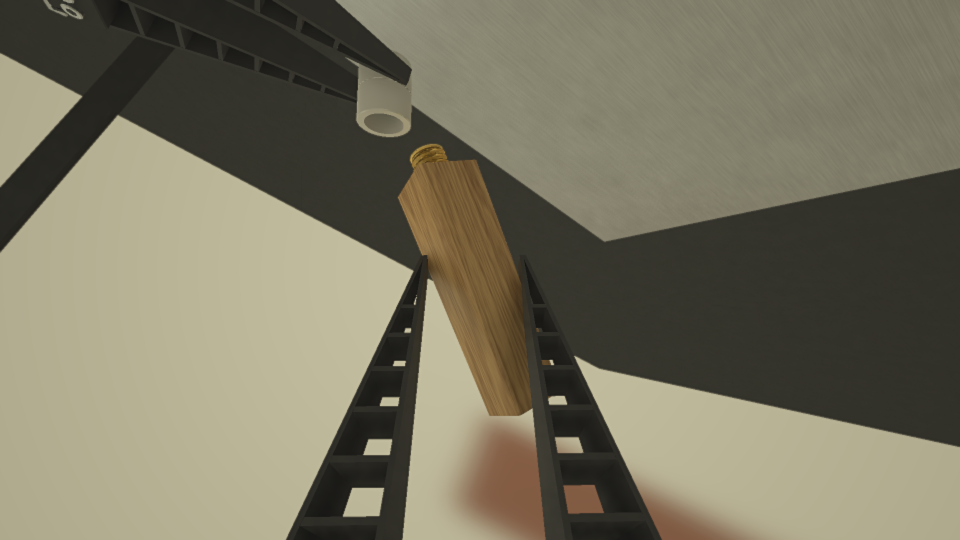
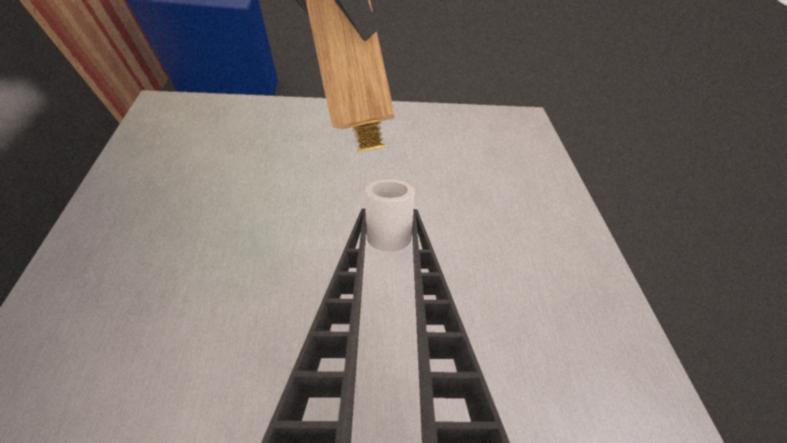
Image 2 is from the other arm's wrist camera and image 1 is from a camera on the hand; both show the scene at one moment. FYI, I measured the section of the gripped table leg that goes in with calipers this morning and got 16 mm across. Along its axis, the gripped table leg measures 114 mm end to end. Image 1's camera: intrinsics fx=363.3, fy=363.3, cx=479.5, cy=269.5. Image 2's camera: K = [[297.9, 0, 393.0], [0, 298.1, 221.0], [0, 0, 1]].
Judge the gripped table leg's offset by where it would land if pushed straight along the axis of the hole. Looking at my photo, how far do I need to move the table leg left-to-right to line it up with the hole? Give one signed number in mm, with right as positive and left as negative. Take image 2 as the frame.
+9 mm
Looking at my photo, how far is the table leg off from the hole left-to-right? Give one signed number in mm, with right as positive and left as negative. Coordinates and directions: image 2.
-9 mm
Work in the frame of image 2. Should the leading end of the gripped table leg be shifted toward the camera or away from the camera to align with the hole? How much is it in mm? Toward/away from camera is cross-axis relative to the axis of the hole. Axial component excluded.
Toward, 17 mm
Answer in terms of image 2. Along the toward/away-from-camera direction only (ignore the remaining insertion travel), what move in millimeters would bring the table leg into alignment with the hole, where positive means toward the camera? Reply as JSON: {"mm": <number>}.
{"mm": 17}
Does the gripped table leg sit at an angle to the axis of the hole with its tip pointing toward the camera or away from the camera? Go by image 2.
Toward
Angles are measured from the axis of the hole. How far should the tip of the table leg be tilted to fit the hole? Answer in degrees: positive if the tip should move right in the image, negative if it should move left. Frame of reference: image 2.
-12°
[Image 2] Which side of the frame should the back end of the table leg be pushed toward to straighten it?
Right
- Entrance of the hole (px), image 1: (384, 124)
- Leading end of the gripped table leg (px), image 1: (426, 153)
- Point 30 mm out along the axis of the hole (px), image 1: (382, 188)
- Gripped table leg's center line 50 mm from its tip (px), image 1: (466, 256)
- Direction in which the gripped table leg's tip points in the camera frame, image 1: [-0.36, -0.92, 0.15]
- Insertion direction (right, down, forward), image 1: [0.00, -0.99, 0.14]
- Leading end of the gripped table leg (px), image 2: (371, 149)
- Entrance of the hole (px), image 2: (389, 189)
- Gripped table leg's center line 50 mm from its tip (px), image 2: (348, 38)
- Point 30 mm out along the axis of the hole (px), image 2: (390, 125)
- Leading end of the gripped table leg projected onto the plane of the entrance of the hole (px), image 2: (372, 175)
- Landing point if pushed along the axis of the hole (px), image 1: (426, 125)
